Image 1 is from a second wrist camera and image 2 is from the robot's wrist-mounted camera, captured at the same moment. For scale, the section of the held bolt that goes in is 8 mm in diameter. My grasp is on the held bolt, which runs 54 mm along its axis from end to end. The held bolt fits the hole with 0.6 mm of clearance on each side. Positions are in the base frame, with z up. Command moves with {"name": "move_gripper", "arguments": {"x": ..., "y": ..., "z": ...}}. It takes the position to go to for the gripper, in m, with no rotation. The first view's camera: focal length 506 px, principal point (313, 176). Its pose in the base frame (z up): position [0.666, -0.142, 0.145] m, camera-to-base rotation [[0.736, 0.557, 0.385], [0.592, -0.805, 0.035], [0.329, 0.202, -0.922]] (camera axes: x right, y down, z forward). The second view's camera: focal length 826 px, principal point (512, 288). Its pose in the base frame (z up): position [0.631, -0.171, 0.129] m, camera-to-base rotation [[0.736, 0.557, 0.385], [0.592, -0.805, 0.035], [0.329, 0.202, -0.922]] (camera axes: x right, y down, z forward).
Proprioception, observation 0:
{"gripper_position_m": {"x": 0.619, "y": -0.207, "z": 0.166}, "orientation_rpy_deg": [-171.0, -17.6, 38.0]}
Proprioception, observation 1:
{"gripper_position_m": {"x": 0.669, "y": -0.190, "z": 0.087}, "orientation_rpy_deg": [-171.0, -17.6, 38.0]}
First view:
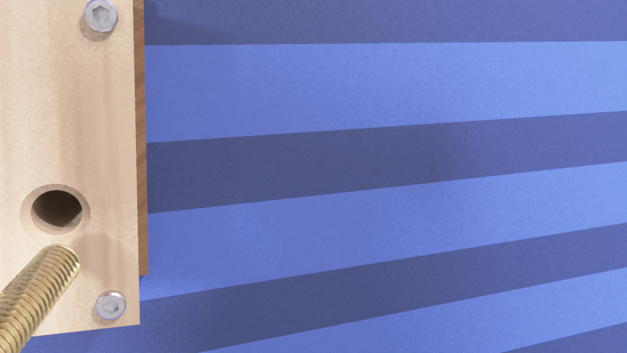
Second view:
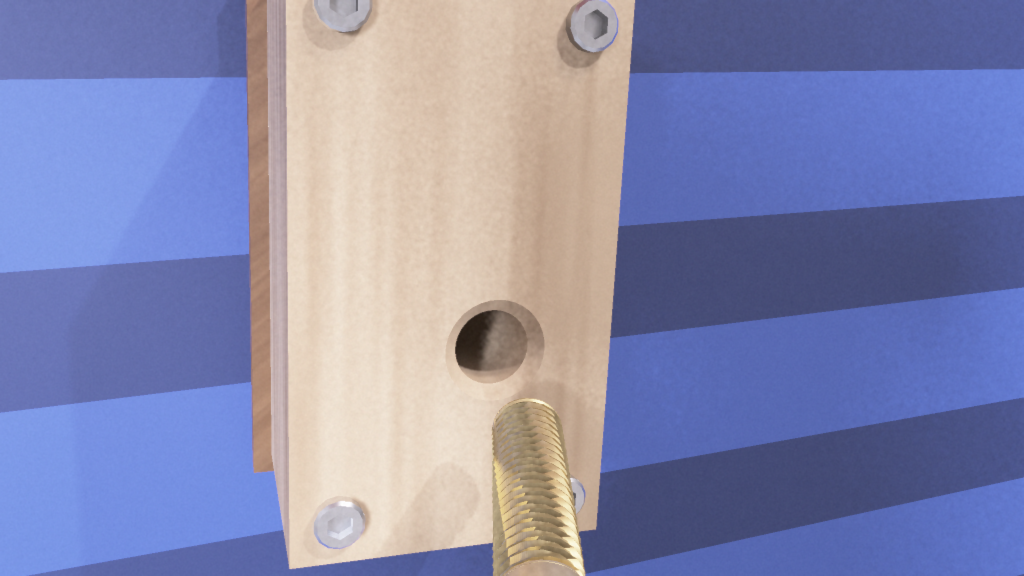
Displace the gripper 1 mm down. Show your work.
Now at {"x": 0.669, "y": -0.190, "z": 0.087}
Move by {"x": 0.000, "y": 0.000, "z": -0.001}
x: 0.669 + 0.000 = 0.669
y: -0.190 + 0.000 = -0.190
z: 0.087 - 0.001 = 0.086
So: {"name": "move_gripper", "arguments": {"x": 0.669, "y": -0.190, "z": 0.086}}
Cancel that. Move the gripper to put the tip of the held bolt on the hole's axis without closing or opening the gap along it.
{"name": "move_gripper", "arguments": {"x": 0.664, "y": -0.185, "z": 0.087}}
